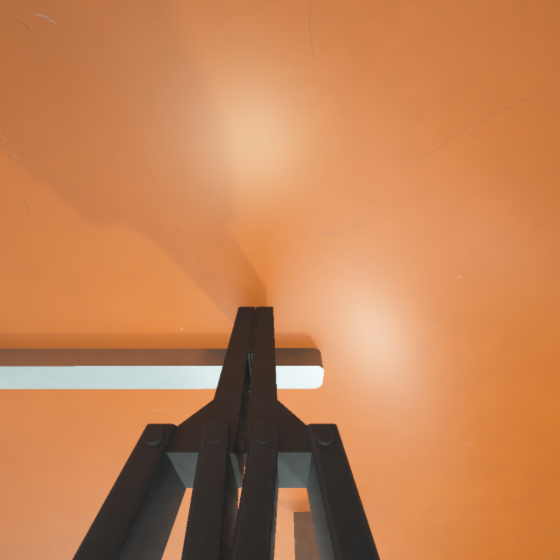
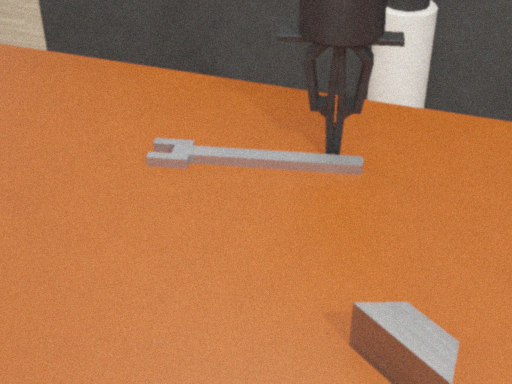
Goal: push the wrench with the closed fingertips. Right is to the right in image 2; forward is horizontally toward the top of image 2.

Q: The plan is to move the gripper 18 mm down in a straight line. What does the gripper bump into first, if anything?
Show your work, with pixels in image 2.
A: Path of the gripper's tip: (333, 148) to (332, 164)
Height above the table: 6 mm to -13 mm
After 6 mm, a finger hits the table at (334, 148).
Answer: The table
